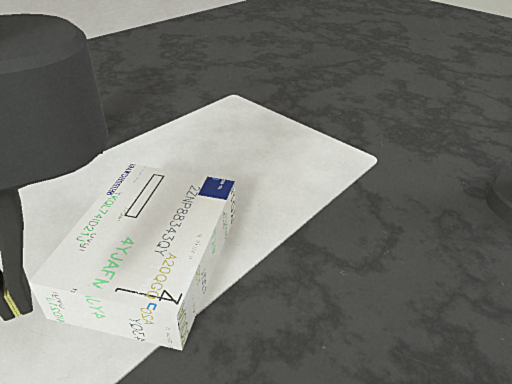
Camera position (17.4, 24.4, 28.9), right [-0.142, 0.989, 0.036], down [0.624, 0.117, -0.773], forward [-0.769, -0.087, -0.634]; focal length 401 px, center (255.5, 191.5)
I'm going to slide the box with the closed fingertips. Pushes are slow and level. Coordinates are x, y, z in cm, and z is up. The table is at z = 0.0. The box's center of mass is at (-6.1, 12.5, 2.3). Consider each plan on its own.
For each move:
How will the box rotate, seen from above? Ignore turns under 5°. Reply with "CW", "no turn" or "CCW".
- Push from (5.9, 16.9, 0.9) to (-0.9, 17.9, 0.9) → CCW
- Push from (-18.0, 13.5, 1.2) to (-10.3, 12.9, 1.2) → no turn
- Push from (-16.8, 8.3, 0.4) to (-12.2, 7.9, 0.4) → CCW
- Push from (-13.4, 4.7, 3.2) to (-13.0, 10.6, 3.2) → CW
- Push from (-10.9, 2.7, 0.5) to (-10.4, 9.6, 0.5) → CW
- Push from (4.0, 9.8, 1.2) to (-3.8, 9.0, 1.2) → CW
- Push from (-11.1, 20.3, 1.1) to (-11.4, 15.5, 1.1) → CCW
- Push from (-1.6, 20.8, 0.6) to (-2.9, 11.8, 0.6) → CW
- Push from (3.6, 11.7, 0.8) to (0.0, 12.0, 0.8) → no turn
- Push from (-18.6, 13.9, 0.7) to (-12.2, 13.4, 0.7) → no turn
